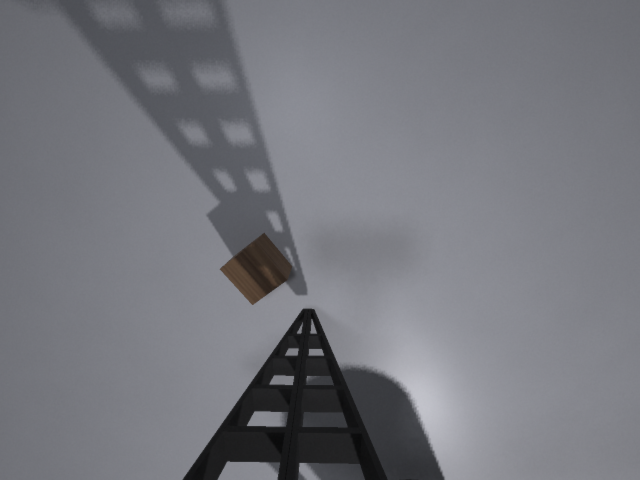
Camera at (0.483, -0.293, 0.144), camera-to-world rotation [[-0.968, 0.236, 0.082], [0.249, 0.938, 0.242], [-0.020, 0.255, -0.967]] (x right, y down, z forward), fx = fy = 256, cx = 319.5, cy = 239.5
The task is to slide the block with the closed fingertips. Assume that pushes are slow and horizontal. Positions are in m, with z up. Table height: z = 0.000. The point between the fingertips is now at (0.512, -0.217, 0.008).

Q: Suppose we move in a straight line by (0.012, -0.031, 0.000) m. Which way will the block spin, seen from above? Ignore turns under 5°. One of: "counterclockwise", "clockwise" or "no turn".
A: counterclockwise
